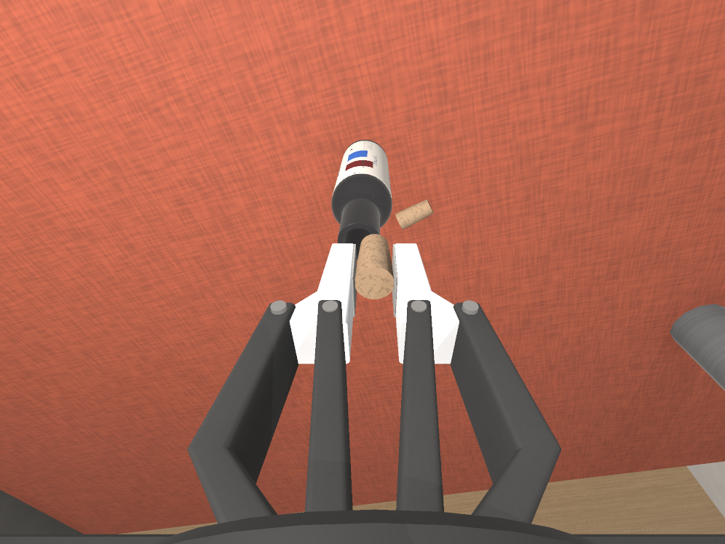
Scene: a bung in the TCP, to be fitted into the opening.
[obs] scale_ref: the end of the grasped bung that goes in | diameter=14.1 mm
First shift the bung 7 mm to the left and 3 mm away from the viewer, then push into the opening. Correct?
Yes. It's already straight, so go ahead.
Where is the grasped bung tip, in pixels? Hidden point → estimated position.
(374, 246)
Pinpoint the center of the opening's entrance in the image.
(358, 242)
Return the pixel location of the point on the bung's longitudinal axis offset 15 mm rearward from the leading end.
(374, 264)
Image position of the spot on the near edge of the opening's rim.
(359, 228)
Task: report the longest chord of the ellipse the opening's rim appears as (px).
31
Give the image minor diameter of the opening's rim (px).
27
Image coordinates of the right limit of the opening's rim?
(374, 242)
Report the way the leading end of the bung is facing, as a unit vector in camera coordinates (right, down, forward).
[0.00, -0.56, 0.83]
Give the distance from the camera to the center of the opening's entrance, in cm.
15.9 cm
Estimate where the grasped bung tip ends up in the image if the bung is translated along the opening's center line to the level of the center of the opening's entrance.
(374, 237)
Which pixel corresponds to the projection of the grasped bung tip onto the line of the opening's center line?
(358, 251)
